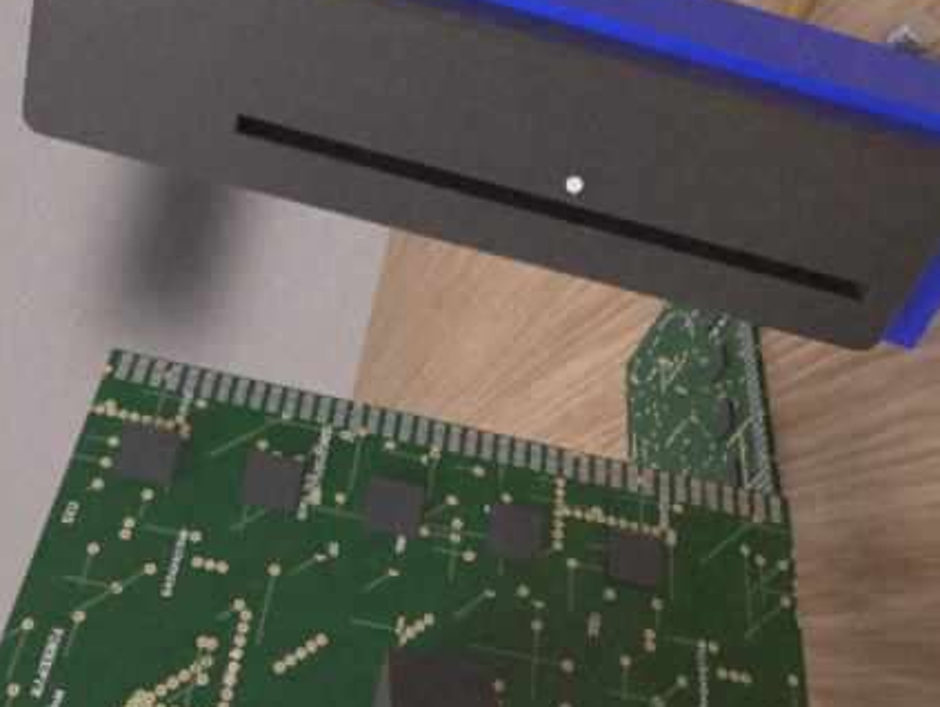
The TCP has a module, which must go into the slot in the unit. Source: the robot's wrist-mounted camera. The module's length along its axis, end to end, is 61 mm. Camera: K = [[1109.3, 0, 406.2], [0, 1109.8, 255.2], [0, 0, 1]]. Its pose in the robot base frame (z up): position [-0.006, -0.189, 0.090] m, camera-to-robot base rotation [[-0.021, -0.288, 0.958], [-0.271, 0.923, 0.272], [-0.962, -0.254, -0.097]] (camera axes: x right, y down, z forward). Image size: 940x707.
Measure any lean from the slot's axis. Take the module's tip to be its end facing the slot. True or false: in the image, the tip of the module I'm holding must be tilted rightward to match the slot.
False
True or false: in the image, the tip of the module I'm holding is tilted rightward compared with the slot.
True
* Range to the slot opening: 14.3 cm
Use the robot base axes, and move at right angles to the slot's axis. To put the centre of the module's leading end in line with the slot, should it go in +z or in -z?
-z
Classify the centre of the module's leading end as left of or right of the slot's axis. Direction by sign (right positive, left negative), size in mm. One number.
-15
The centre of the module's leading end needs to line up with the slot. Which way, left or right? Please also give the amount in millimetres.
15 mm right
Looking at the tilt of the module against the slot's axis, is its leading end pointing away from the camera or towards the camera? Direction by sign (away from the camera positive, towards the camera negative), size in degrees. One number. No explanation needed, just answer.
-17
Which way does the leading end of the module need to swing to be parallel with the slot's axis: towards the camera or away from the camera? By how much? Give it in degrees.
17° away
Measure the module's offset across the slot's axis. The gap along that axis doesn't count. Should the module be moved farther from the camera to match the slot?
No
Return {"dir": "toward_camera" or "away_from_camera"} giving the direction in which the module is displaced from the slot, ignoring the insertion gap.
{"dir": "away_from_camera"}
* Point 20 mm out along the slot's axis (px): [575, 298]
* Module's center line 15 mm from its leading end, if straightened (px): [453, 514]
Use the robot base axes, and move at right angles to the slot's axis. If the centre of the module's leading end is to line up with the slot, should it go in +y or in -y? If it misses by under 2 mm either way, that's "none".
-y
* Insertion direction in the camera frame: [0.05, -0.51, 0.86]
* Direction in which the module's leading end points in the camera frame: [0.14, -0.74, 0.65]
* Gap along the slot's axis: 20 mm
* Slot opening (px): [562, 212]
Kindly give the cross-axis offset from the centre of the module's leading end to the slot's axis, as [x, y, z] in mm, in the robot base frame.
[-5.5, -21.0, -7.5]
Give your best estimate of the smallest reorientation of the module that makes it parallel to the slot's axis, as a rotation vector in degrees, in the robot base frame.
[0, 0, 19]
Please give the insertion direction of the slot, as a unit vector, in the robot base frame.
[0.97, -0.25, 0.00]
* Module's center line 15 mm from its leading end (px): [440, 539]
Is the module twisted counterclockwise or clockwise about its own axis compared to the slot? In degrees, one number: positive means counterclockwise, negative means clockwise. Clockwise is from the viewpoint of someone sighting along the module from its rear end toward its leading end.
3
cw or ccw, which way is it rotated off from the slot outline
ccw
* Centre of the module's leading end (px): [454, 426]
